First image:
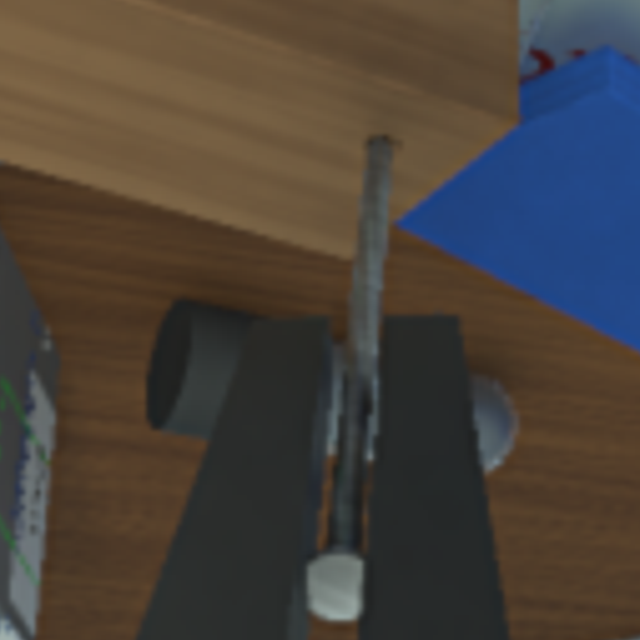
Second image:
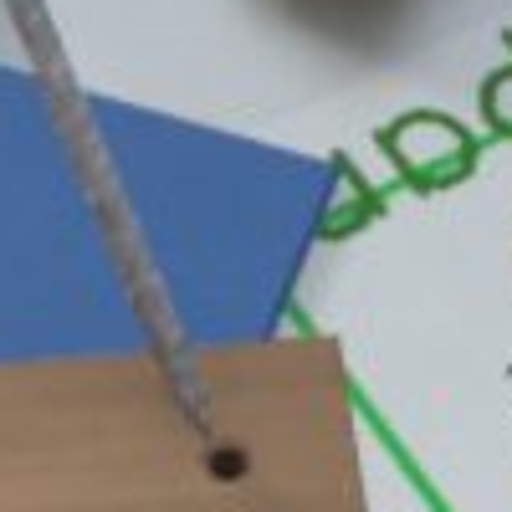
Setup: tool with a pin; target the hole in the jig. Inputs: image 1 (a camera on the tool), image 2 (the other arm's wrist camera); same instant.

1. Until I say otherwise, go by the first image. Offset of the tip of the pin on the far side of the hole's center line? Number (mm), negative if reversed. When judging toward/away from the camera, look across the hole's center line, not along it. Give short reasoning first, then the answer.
The first image: tip at [380, 136], hole at [382, 146]
The second image: tip at [207, 438], hole at [228, 460]
Let g be the gap along the axis, d the offset away from the first image's camera, and s the offset to the right in the first image
s ≈ -0.2 mm
In the first image it looks -0.9 mm out along the axis: 0.86 g + 0.51 d = -0.9
In the second image it looks 1.5 mm out along the axis: 0.53 g - 0.67 d + 0.51 s = 1.5
Solving: g = 0.3 mm, d = -2.2 mm
=> -2.2
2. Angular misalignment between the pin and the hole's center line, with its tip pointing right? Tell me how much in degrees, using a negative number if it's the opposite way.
1
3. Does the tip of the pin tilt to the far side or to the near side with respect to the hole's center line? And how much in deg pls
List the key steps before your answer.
If it were straight, the pin would be seen about 59° from end-on
It's seen about 25° from end-on
Its tail end leans 59 - 25 = 34° to the near side, so its tip points to the far side
=> 34° to the far side
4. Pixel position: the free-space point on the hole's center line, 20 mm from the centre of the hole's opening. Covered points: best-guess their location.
[377, 335]
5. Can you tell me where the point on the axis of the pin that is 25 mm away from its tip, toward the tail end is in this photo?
[369, 259]
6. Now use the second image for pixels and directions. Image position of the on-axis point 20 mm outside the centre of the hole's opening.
[232, 296]
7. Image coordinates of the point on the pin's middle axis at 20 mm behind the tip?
[105, 194]
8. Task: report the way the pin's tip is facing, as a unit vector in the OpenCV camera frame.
[0.36, 0.85, 0.37]
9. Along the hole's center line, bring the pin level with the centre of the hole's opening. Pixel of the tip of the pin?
[207, 440]
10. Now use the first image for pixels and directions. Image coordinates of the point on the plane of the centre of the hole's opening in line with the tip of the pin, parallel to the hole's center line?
[380, 134]
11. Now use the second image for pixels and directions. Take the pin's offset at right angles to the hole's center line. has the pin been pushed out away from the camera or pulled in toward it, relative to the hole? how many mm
pushed out away from the camera, 1.6 mm
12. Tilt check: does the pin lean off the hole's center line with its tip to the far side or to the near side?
near side
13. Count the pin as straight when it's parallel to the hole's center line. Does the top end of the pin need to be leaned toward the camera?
Yes
